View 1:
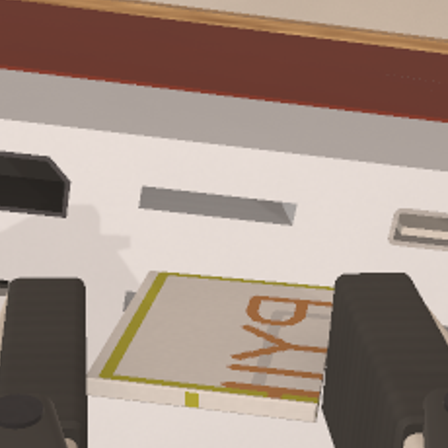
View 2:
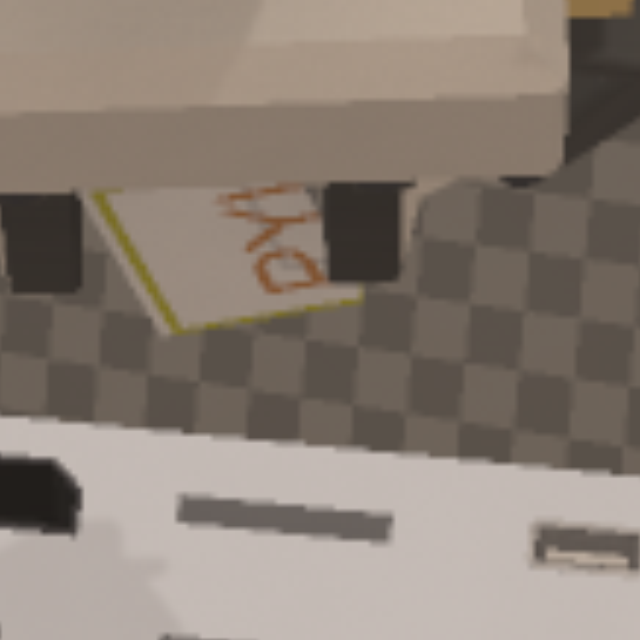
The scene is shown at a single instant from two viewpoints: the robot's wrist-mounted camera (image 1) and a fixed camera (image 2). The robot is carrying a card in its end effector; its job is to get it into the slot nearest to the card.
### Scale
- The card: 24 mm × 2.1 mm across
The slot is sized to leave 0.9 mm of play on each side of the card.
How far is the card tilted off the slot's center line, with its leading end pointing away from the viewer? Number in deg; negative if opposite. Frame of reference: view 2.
-2

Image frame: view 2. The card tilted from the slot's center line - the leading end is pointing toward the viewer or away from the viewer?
toward

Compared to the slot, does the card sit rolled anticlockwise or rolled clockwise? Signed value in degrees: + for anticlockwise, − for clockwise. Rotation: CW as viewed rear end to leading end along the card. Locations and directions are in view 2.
8

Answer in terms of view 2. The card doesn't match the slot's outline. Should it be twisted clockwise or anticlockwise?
clockwise

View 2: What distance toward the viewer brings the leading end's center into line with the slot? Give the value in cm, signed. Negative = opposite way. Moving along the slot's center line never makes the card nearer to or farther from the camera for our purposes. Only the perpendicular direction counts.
0.5

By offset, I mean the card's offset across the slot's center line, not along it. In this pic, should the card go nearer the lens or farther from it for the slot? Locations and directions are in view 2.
Nearer
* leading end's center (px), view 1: (241, 285)
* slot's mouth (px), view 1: (217, 206)
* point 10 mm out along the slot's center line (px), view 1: (225, 228)
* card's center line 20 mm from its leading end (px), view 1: (216, 351)
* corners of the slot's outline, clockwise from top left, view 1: (141, 185), (297, 203), (292, 225), (138, 208)
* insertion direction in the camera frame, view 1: [-0.01, -0.43, 0.90]
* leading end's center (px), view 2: (263, 312)
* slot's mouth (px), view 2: (284, 518)
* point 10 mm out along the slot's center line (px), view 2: (283, 480)
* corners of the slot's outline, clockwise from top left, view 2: (179, 494), (393, 514), (390, 543), (175, 522)
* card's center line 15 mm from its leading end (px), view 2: (225, 245)
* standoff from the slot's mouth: 4.2 cm
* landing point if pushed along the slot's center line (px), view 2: (266, 483)
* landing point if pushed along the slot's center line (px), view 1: (206, 178)
